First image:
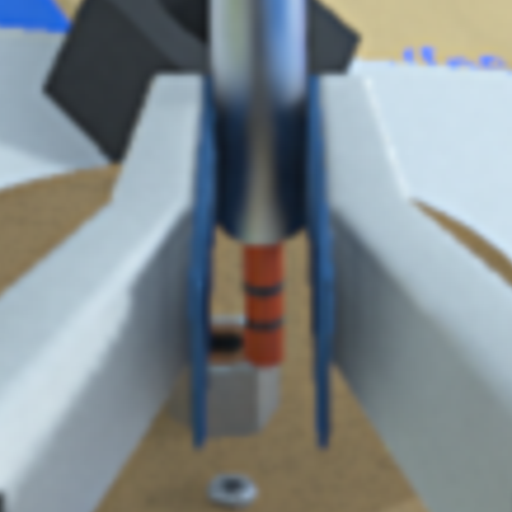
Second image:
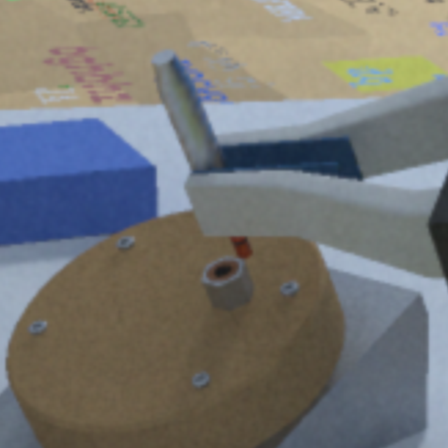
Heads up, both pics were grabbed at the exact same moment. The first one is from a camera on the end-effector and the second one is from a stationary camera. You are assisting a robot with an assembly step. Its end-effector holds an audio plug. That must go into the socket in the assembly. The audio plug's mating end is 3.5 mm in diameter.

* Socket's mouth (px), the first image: (222, 343)
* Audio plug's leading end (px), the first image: (264, 361)
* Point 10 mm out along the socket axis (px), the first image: (221, 247)
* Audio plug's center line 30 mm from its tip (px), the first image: (259, 48)
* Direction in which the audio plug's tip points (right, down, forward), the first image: [0.02, 0.95, 0.30]
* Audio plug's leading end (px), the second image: (245, 255)
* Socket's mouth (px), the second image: (222, 270)
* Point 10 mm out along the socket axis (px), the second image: (208, 235)
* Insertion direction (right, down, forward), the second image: [0.28, 0.70, 0.65]
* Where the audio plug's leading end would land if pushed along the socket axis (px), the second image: (247, 258)
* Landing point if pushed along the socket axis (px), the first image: (264, 370)
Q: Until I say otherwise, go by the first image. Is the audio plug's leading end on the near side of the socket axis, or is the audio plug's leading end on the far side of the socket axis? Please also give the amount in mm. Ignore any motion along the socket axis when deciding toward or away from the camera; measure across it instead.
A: Near side, 4.6 mm
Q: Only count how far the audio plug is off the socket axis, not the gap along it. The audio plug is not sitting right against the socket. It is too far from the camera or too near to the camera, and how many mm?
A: Too near to the camera, by 4.6 mm.
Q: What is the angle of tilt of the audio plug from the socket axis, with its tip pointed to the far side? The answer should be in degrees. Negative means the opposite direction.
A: 0.1
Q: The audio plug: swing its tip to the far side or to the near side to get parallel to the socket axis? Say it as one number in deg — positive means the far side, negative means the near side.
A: -0.1
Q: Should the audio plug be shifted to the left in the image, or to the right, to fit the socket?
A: It should be shifted to the left.
